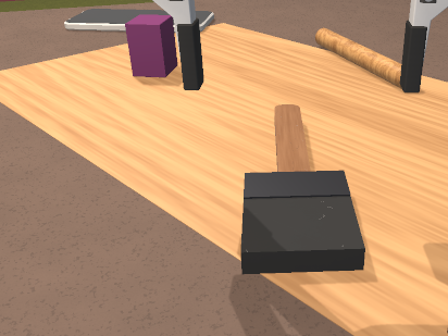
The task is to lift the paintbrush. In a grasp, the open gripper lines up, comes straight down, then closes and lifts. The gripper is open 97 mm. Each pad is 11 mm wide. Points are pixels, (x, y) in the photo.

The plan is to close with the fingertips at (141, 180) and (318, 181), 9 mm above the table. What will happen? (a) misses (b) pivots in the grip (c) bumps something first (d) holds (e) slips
c
